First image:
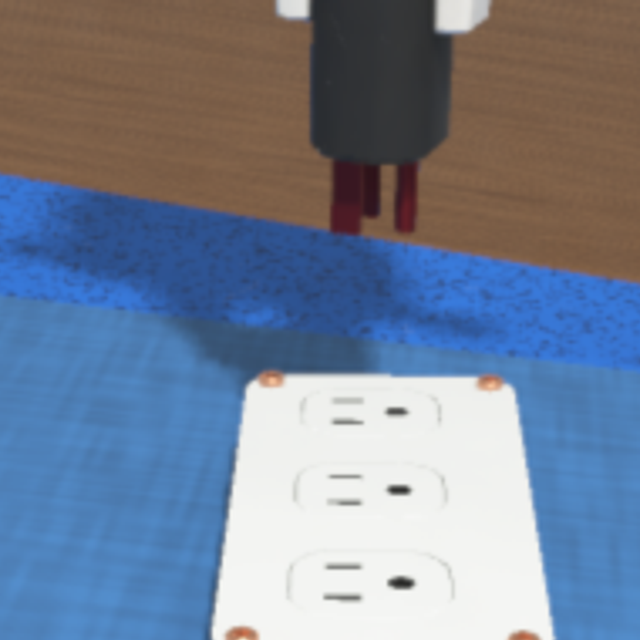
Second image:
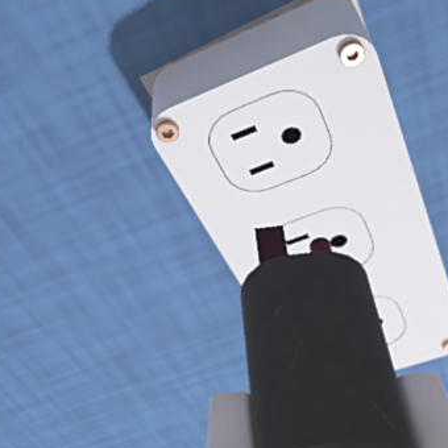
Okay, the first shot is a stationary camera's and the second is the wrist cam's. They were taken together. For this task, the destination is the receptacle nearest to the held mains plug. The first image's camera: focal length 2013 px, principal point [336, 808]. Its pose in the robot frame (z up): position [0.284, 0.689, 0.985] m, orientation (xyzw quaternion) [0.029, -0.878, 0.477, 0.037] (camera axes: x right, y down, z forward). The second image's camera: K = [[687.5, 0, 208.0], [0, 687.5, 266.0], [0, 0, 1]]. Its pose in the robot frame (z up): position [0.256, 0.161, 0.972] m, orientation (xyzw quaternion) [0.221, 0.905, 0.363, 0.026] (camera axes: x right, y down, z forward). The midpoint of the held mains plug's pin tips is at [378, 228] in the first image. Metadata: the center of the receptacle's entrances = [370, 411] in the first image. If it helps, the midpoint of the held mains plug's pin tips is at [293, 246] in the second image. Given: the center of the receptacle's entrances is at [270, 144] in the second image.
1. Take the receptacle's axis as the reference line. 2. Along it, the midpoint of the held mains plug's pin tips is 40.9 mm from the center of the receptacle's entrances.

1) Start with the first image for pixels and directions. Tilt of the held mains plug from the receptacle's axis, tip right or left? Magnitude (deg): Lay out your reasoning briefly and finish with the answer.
Tip at [378, 228]
30 mm back along its center line: [381, 81]
If it were straight, that would be at [381, 81]
The difference has a component of 0.0 px left
At about 4.93 px/mm, that's 0.0 / 4.93 = 0.0 mm
Its back end leans asin(0.0 / 30) = 0° that way
Answer: 0°
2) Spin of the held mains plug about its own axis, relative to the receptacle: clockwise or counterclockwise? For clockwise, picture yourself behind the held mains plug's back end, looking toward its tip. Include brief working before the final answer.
Across its tip, its midline runs from [341, 224] to [415, 232]
Matched to the receptacle, that would run from [339, 227] to [417, 228]
So it's rolled about 18° clockwise
Answer: Clockwise
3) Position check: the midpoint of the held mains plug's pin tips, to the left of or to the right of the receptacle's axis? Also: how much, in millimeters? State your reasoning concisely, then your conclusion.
Tip at [378, 228], receptacle at [370, 411]
Gap along the axis ≈ 40.9 mm
Pushed straight in, it lands at [374, 411]
Its miss has a component of 4.0 px right
Scale that way ≈ 4.5 px/mm
Offset = 4.0 / 4.5 = 0.9 mm
Answer: 0.9 mm right
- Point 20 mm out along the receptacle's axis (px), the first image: [372, 324]
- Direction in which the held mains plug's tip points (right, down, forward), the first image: [-0.01, 0.84, 0.54]
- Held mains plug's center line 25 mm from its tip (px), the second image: [309, 331]
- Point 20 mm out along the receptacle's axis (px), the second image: [279, 190]
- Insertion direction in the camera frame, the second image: [-0.04, -0.70, 0.72]
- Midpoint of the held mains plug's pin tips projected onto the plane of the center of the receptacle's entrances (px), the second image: [273, 143]
